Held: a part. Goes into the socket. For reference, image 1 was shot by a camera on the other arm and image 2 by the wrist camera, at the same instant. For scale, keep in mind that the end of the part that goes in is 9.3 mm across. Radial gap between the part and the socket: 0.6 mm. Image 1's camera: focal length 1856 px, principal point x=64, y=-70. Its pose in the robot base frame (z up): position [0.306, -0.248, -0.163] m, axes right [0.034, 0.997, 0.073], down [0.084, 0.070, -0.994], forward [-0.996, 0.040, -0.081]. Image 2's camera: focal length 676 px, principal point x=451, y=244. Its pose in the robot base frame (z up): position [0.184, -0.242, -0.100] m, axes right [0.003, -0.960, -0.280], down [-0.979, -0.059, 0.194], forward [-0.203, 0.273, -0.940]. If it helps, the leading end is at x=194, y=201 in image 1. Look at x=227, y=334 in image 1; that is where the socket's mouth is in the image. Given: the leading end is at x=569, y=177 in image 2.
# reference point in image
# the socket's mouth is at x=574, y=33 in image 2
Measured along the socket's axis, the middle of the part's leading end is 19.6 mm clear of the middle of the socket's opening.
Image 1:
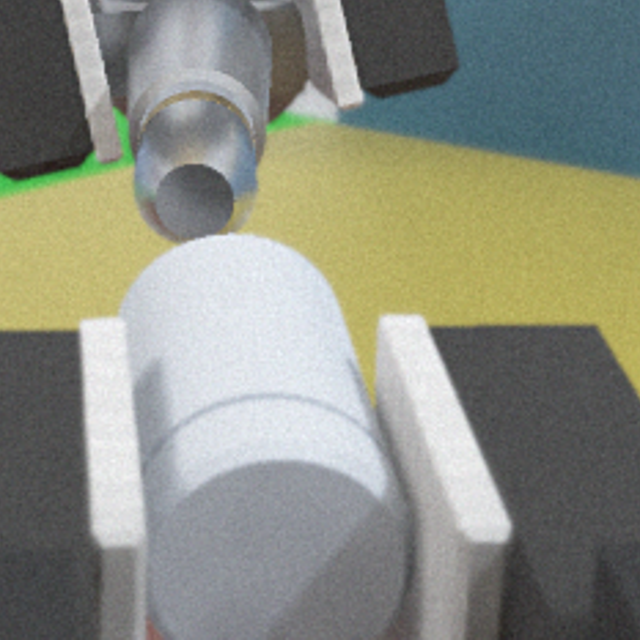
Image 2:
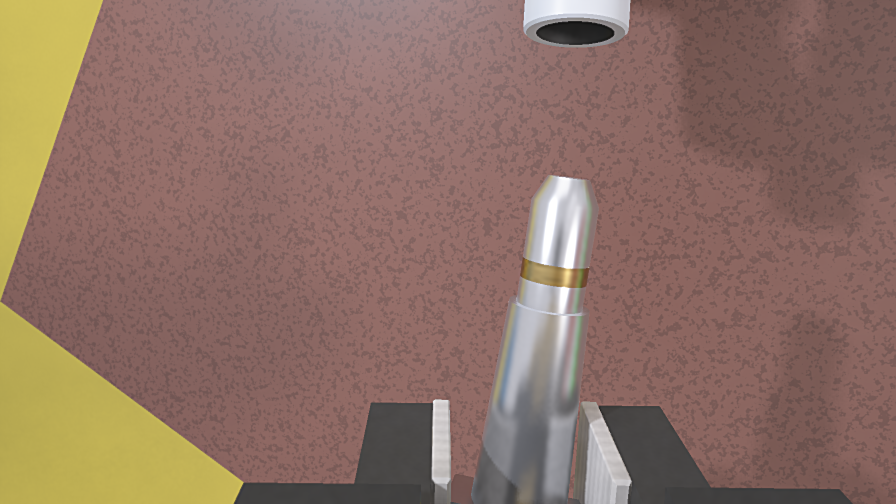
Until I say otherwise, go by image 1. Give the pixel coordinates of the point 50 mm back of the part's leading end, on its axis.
x=200, y=47

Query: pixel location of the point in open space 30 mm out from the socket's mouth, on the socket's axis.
x=187, y=145

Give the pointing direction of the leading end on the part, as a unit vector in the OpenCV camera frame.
[-0.08, 0.16, -0.98]

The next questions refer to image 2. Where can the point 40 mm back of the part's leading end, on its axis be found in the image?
x=526, y=452

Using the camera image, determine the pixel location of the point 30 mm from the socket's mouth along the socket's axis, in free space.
x=561, y=253

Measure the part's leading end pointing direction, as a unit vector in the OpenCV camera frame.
[0.13, -0.98, -0.15]

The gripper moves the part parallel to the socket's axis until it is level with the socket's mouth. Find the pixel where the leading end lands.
x=577, y=33

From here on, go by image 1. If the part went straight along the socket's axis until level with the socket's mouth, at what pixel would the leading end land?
x=221, y=334

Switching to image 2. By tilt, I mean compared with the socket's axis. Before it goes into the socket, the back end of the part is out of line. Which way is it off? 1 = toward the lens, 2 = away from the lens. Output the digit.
2

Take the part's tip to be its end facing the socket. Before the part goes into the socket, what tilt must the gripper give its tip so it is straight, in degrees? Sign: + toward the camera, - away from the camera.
-7°

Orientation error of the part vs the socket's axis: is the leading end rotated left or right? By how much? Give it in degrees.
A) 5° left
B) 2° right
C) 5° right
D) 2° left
C

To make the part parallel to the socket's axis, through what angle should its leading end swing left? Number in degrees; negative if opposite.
5

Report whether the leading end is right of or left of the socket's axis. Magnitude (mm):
0 mm
